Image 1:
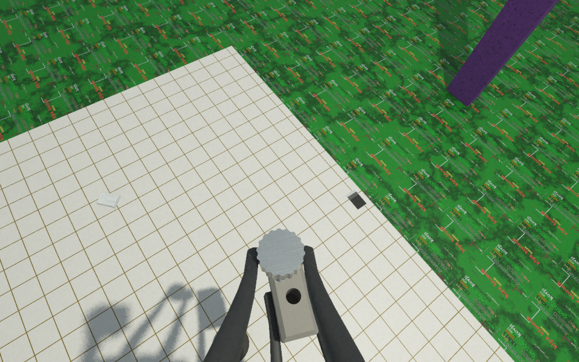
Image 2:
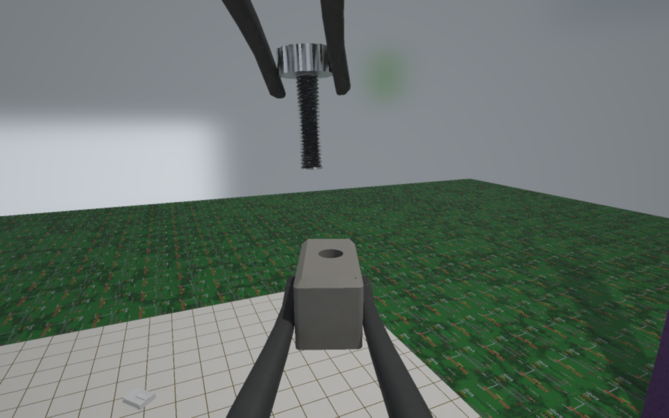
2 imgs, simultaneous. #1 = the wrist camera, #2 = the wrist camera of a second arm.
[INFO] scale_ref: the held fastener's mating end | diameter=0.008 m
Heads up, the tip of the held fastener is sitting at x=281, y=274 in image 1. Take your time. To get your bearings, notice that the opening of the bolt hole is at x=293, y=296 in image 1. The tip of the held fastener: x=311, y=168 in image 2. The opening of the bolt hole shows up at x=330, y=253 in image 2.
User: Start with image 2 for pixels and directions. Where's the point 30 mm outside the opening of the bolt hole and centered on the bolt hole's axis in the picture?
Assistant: x=330, y=168
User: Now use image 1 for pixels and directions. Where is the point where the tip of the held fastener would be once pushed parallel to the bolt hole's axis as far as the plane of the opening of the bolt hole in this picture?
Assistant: x=279, y=284
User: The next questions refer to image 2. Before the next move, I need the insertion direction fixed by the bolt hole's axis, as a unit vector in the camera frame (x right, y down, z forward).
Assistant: [0.00, 0.97, 0.25]
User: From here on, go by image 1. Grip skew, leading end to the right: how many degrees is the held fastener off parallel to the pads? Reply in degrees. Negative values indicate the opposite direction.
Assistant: 0
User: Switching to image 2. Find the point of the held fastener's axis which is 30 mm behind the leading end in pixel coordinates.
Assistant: x=307, y=78
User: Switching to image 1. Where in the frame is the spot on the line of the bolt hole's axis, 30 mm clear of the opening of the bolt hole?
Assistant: x=297, y=287
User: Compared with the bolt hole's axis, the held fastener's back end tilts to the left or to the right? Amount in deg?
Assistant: left, 3°
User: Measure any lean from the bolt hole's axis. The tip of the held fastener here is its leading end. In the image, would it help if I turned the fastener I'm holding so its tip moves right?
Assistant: No
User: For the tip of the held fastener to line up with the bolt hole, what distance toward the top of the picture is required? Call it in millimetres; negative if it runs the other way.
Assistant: -6
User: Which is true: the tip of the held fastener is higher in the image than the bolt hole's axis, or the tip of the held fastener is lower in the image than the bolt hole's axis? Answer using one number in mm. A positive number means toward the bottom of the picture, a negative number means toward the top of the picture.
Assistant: -6
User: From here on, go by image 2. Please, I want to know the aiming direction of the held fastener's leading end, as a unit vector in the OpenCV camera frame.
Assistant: [0.04, 0.98, 0.22]
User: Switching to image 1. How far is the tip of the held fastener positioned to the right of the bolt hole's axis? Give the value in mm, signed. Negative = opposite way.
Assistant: -8
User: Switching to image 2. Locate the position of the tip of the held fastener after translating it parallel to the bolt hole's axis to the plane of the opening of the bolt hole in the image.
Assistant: x=313, y=245
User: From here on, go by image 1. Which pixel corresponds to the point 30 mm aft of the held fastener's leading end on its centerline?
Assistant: x=280, y=257
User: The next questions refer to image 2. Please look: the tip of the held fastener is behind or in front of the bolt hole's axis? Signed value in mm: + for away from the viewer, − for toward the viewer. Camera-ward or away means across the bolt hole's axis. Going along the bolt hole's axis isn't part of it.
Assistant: +8
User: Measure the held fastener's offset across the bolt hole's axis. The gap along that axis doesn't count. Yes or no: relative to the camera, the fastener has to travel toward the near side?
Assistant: Yes
